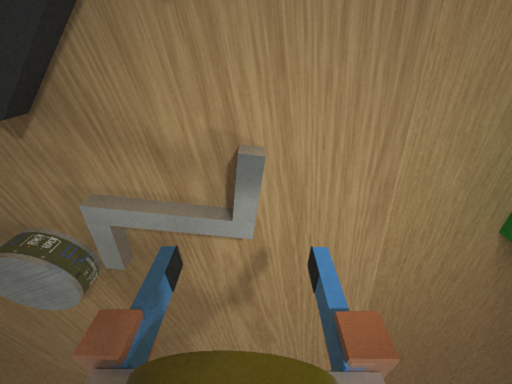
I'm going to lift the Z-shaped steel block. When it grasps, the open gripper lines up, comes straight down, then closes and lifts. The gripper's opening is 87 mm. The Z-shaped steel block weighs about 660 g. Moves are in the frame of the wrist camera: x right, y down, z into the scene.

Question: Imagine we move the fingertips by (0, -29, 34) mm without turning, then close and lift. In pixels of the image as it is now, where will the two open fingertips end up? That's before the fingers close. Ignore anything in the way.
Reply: (194, 208) and (298, 208)

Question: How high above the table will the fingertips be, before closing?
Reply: 11 mm

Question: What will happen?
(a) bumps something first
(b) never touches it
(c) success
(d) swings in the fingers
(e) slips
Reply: a

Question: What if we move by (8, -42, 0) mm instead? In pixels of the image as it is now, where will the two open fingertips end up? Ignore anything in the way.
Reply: (191, 193) and (320, 193)

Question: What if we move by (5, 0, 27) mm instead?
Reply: (198, 245) and (306, 245)
